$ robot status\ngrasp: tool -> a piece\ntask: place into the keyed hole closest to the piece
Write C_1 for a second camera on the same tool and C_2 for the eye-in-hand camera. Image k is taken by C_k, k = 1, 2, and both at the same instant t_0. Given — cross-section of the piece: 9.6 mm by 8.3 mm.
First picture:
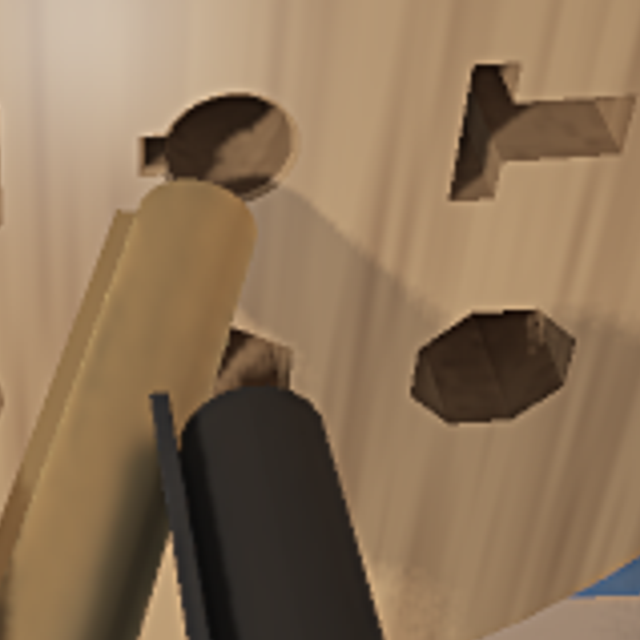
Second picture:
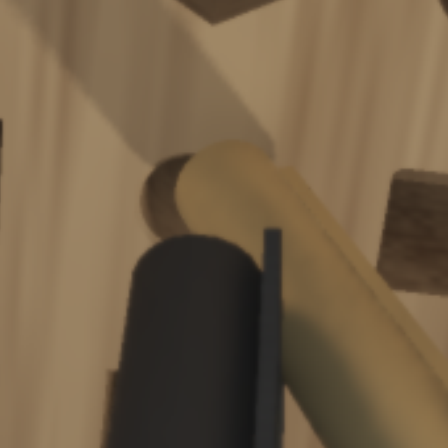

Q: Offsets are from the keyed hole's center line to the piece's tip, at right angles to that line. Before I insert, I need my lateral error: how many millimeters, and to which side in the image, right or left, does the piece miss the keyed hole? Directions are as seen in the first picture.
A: 3.2 mm, left
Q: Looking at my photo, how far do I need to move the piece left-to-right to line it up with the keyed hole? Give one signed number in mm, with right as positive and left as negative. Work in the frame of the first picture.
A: +3.2 mm
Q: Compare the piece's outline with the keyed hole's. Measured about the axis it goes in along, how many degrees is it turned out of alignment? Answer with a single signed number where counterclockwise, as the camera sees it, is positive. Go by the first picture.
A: +7.6 degrees
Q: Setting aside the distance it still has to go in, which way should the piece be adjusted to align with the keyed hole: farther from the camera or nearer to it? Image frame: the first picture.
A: Nearer
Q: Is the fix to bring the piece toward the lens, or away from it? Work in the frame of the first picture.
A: Toward the lens, 3.1 mm.
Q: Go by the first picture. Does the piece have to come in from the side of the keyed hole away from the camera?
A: Yes
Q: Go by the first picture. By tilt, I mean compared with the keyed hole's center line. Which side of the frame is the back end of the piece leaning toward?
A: Left
